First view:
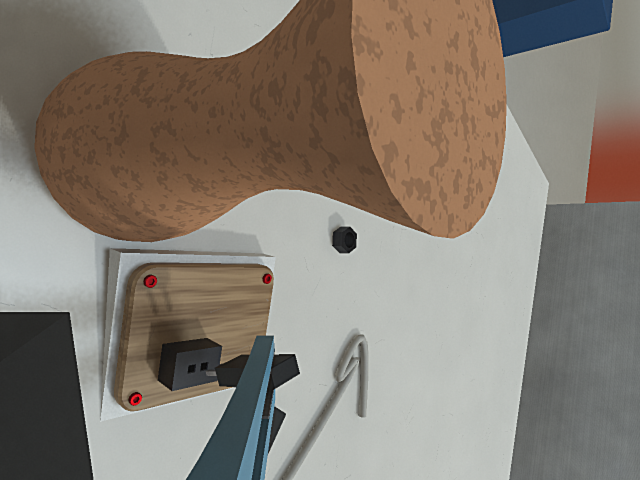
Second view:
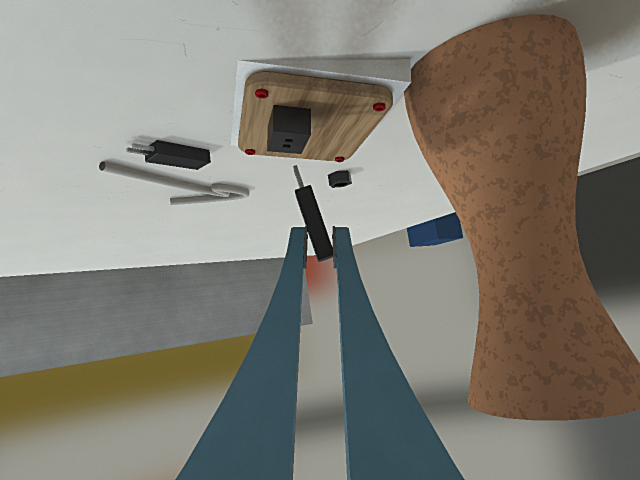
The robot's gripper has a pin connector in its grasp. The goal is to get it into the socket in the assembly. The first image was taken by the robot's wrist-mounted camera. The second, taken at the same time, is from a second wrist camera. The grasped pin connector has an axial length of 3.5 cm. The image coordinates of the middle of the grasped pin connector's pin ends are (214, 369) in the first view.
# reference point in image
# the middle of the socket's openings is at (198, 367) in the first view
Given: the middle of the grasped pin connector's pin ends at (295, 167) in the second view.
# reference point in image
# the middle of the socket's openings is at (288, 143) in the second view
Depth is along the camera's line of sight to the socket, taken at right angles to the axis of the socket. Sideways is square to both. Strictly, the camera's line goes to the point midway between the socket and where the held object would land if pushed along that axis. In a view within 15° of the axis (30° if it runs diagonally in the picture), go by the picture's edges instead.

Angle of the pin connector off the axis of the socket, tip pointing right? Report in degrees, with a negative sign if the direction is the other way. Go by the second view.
-19

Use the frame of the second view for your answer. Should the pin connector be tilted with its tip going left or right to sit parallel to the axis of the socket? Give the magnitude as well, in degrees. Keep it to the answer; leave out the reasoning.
right, 19°
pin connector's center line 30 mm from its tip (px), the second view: (321, 245)

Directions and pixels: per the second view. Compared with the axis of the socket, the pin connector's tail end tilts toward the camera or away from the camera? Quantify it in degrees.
away, 3°

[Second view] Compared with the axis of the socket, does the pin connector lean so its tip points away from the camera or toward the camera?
toward

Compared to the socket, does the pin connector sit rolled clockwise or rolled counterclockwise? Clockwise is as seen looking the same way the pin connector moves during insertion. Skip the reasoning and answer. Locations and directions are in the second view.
counterclockwise

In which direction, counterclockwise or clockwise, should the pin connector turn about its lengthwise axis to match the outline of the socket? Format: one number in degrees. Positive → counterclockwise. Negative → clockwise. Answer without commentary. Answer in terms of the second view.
-13
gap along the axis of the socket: 9.2 mm
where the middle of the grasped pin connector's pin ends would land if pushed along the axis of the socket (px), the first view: (199, 360)
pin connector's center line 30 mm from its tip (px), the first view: (273, 371)
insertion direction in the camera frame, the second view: [0.00, -0.98, 0.18]
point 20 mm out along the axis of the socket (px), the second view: (287, 196)
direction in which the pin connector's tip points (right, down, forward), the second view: [-0.32, -0.94, 0.10]

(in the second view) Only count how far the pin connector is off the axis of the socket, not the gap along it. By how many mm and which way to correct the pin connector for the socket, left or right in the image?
2.7 mm left

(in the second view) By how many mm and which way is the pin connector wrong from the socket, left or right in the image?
2.7 mm right
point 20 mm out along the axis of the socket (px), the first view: (232, 389)
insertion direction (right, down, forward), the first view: [-0.73, -0.16, 0.66]
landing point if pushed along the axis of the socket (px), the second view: (295, 144)
